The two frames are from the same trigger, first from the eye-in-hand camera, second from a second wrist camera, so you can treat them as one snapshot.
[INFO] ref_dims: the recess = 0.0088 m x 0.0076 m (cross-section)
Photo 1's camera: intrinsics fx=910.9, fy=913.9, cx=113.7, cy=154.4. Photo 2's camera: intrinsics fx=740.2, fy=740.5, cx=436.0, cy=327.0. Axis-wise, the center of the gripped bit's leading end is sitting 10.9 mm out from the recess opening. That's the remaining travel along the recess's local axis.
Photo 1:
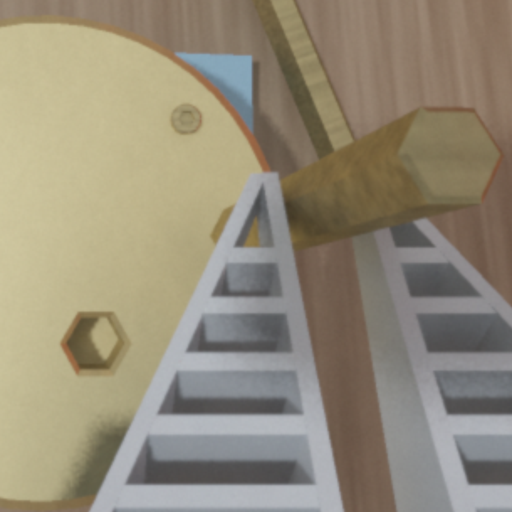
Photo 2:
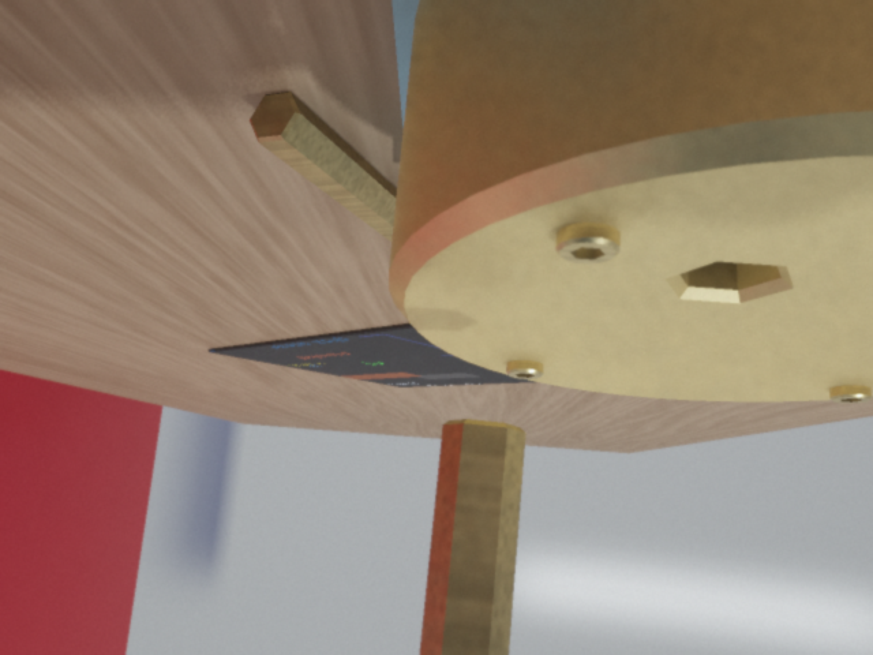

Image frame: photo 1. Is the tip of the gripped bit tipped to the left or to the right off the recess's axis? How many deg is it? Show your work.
Tip at [238, 236]
50 mm back along its center line: [385, 179]
If it were straight, that would be at [372, 211]
The difference has a component of 14.8 px to the right
At about 11.13 px/mm, that's 14.8 / 11.13 = 1.3 mm
Its tail end leans asin(1.3 / 50) = 1° that way, so its tip points to the left
Answer: Left, 1 degree

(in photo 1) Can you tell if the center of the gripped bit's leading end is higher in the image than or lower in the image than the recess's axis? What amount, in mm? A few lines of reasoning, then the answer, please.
Tip at [238, 236], recess at [95, 343]
Gap along the axis ≈ 10.9 mm
Pushed straight in, it lands at [221, 239]
Its miss has a component of 104.4 px toward the top of the picture
Scale that way ≈ 6.75 px/mm
Offset = 104.4 / 6.75 = 15.5 mm
Answer: Higher, 15.5 mm

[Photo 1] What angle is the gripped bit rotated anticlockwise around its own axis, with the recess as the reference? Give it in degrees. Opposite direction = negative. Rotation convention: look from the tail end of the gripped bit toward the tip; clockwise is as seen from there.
1

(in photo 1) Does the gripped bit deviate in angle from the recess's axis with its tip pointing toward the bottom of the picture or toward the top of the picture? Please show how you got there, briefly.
Tip at [238, 236]
50 mm back along its center line: [385, 179]
If it were straight, that would be at [372, 211]
The difference has a component of 31.9 px toward the top of the picture
At about 11.53 px/mm, that's 31.9 / 11.53 = 2.8 mm
Its tail end leans asin(2.8 / 50) = 3° that way, so its tip points toward the bottom of the picture
Answer: Down

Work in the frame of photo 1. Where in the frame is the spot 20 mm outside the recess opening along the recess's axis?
[108, 355]

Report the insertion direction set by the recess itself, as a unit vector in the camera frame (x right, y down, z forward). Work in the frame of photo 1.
[-0.10, 0.13, 0.99]

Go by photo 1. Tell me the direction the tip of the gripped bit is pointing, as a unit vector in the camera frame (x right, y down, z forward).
[-0.12, 0.18, 0.97]

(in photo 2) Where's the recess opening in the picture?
[729, 283]

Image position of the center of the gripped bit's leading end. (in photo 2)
[484, 423]

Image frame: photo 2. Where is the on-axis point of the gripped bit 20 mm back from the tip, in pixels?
[465, 634]

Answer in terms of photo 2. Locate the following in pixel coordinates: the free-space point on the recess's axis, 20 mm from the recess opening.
[737, 529]

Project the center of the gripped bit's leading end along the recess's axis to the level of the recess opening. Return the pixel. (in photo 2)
[490, 320]

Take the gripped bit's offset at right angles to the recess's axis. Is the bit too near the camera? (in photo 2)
No

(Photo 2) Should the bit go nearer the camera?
Yes
